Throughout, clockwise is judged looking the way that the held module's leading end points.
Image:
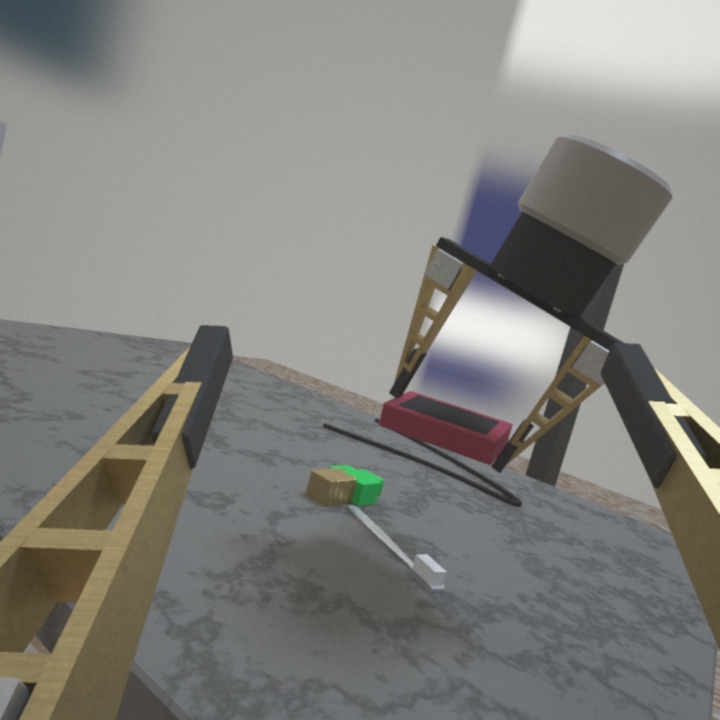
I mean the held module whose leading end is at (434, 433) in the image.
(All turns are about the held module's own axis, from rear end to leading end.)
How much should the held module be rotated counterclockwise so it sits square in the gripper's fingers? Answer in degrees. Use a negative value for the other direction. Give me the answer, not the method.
18

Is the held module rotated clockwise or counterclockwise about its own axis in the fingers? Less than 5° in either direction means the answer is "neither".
Clockwise

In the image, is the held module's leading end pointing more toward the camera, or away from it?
Toward
